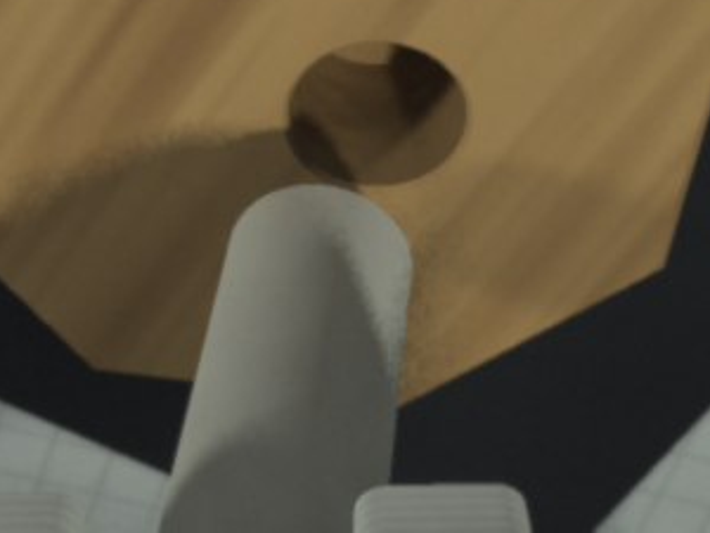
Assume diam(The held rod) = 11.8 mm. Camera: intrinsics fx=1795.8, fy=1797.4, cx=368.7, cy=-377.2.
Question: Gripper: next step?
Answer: Swing the held rod's rear end 5.4° right and 3.2° away from the camera, pivoting on its tip. Move the held rod 0.36 cm right and 0.48 cm towards the camera. Then guide it straight in.
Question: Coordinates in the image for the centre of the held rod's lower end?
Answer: (319,261)
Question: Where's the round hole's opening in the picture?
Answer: (377,119)
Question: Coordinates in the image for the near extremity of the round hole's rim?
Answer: (379,45)
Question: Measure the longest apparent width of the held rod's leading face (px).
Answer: 184 px
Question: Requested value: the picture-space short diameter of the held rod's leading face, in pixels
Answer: 148 px
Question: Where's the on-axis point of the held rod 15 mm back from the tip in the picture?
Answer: (287,442)
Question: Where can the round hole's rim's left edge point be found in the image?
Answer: (288,118)
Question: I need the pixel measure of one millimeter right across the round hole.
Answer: 14.9
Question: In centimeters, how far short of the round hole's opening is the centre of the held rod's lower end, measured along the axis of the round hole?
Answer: 0.80 cm
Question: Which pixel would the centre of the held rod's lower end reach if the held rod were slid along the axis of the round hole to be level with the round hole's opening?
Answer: (322,175)
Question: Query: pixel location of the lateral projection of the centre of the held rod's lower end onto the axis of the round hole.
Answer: (378,202)
